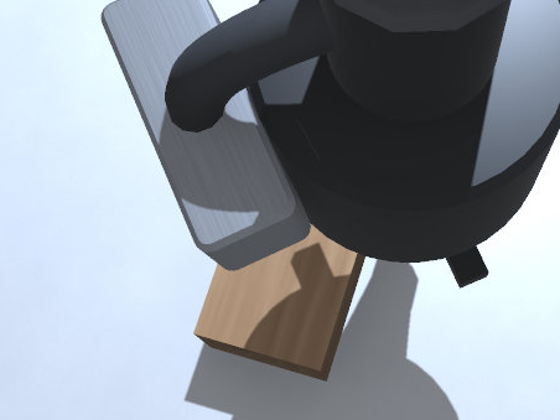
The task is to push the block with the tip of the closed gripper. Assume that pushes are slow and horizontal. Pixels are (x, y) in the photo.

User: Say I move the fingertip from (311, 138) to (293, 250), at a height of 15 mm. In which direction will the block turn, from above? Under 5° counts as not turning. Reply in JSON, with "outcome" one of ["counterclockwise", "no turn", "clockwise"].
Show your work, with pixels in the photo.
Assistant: In the photo, it goes mostly down.
The center of mass is at (286, 287).
The push's line passes through the center of mass.
Pushing down, through the center of mass, slides it with almost no turn.
Answer: {"outcome": "no turn"}
